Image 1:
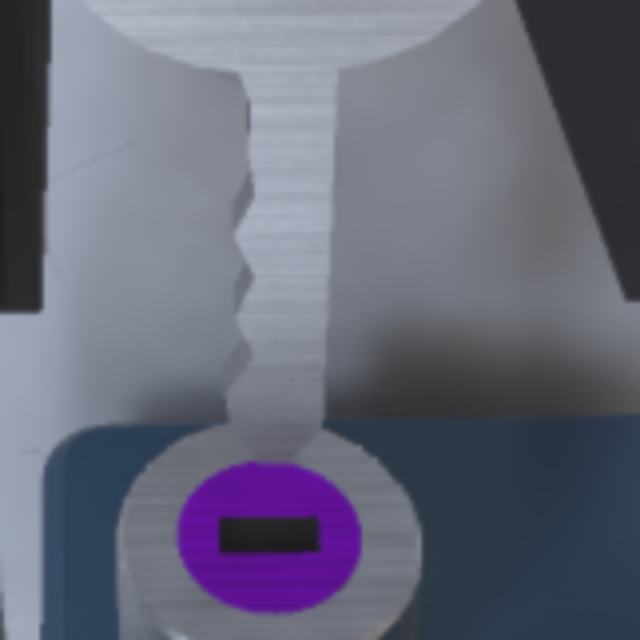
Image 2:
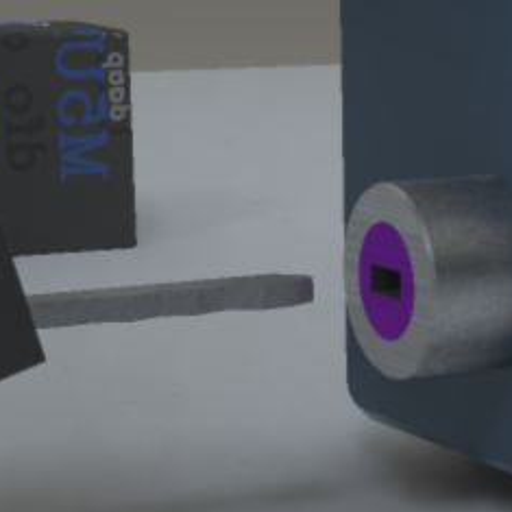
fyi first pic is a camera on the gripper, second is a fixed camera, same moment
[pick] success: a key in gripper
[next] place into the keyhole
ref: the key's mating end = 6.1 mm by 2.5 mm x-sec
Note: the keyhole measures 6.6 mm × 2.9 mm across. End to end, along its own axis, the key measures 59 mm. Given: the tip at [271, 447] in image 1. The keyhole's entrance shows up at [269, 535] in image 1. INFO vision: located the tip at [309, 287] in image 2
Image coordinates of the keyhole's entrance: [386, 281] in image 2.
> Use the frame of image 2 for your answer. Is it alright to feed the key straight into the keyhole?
Yes. It's lined up and straight, so guide it straight in.

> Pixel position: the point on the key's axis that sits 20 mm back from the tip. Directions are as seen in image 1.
[277, 221]

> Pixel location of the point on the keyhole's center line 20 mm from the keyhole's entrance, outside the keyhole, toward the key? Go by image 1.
[274, 322]

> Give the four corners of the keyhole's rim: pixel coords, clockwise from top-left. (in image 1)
[217, 518], [318, 516], [321, 553], [219, 555]

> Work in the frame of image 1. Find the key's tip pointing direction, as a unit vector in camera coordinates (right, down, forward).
[0.02, 0.83, 0.55]

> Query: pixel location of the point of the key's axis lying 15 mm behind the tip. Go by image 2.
[170, 300]

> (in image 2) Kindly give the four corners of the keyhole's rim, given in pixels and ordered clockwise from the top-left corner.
[370, 262], [401, 271], [401, 300], [371, 291]

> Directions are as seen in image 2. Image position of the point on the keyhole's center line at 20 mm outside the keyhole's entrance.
[205, 298]

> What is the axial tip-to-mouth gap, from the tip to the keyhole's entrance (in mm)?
8.7

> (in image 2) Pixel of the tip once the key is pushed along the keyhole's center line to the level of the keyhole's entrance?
[386, 280]

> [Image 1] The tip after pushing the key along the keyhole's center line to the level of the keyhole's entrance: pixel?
[268, 536]

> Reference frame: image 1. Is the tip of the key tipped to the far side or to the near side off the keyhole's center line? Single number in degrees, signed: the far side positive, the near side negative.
0
